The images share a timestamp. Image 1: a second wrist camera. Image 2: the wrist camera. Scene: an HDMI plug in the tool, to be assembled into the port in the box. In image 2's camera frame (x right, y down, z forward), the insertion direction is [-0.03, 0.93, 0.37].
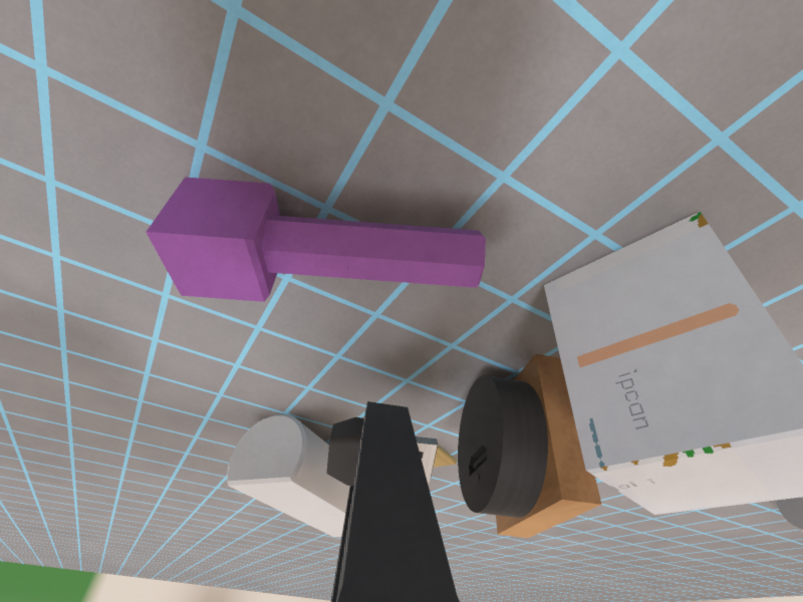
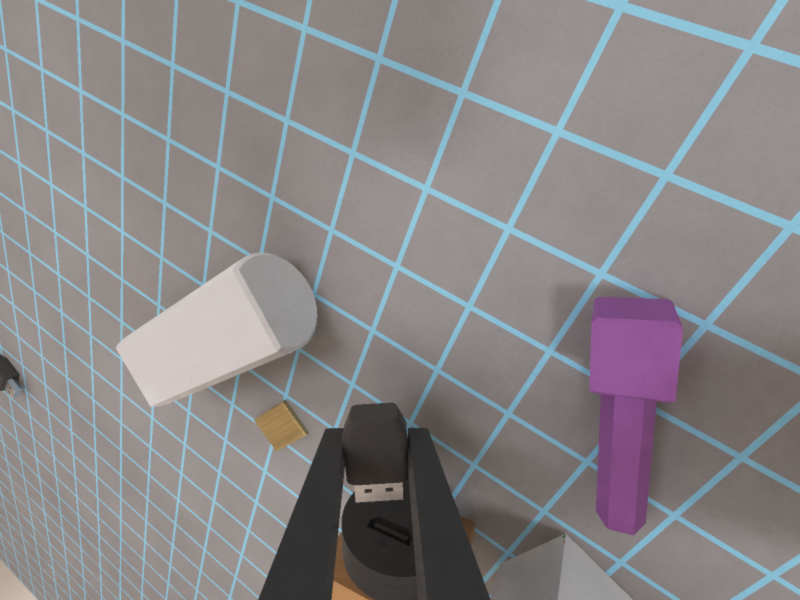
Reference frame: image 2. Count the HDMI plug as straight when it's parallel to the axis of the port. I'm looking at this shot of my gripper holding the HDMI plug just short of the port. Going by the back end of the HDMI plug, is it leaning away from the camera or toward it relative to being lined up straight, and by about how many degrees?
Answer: Away from the camera, 2°

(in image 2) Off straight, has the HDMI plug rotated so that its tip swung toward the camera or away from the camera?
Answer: Toward the camera

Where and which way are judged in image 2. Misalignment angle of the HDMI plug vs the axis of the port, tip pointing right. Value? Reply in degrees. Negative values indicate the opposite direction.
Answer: 4

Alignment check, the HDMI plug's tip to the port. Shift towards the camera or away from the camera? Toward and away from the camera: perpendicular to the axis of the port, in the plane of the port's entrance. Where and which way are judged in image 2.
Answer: towards

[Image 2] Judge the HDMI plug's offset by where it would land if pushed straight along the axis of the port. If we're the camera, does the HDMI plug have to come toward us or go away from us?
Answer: toward us

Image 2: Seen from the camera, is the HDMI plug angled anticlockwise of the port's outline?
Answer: Yes

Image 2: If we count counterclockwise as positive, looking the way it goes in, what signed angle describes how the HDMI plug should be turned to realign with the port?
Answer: -28°
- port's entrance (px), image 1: [477, 459]
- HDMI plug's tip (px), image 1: [433, 459]
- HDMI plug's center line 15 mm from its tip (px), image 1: [381, 454]
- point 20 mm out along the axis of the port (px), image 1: [408, 450]
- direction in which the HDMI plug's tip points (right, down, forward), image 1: [0.99, 0.12, 0.06]
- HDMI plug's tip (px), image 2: [379, 495]
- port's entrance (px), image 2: [390, 529]
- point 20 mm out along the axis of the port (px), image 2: [392, 479]
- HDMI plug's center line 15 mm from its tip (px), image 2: [376, 454]
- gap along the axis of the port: 11.8 mm
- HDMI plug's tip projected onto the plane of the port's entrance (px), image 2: [379, 524]
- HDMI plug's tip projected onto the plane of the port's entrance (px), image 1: [472, 464]

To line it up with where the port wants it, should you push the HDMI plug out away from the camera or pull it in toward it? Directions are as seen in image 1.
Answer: Pull in

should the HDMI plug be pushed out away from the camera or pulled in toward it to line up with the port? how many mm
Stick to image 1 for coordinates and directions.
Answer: pulled in toward the camera, 3.7 mm
